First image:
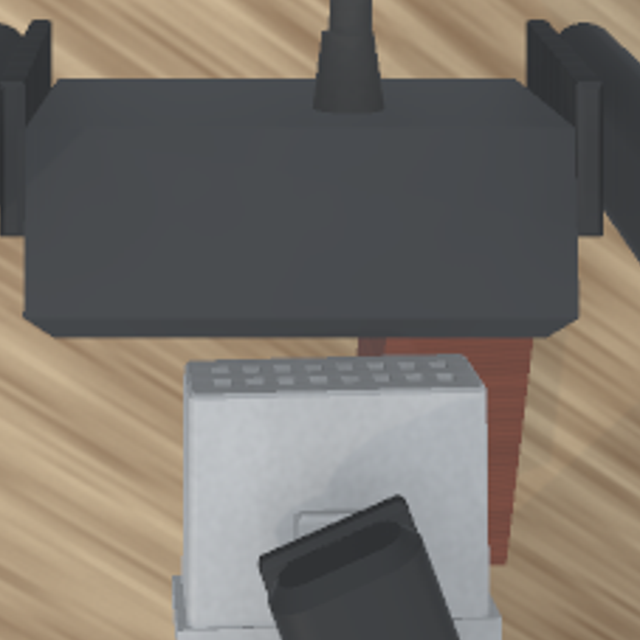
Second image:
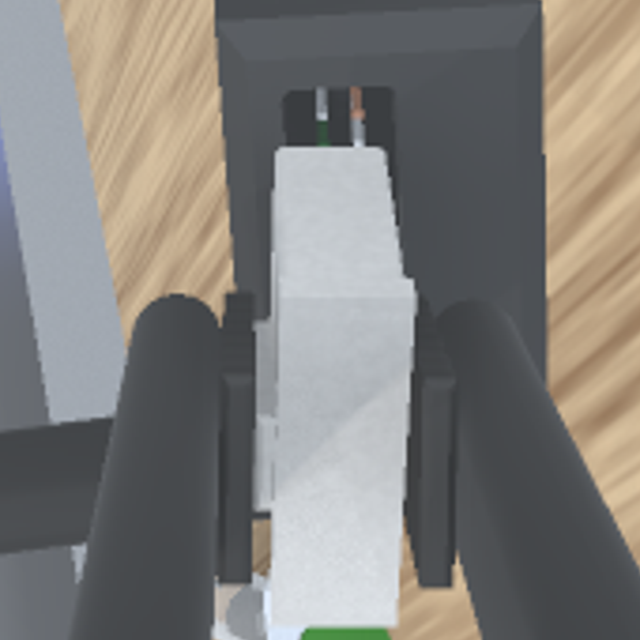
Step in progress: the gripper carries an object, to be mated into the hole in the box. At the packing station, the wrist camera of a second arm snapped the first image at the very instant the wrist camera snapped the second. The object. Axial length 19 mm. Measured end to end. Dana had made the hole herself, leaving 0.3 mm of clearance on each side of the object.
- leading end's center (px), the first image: (332, 373)
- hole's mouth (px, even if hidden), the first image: (350, 312)
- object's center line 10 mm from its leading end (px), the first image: (332, 506)
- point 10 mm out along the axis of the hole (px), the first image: (352, 443)
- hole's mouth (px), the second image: (346, 234)
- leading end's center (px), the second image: (324, 288)
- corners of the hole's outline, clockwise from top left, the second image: (280, 91), (397, 84), (409, 369), (298, 375)
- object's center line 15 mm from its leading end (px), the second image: (337, 429)
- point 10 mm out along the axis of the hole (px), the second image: (352, 318)
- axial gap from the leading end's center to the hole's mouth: 4.1 mm
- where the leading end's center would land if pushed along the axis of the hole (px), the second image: (322, 255)
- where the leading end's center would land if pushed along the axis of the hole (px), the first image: (332, 319)

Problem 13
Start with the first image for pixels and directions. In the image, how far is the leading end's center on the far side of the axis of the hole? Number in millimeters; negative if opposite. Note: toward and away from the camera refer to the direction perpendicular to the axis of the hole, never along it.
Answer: -1.9

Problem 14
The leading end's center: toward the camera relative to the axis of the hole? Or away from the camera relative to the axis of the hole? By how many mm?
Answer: toward, 1.9 mm

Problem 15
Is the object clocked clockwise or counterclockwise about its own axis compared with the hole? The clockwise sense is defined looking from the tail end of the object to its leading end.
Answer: clockwise

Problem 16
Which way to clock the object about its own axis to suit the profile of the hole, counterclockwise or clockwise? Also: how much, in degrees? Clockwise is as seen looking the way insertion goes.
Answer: counterclockwise, 5°

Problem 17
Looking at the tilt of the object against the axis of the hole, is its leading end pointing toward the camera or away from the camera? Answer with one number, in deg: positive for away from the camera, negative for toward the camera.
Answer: -1
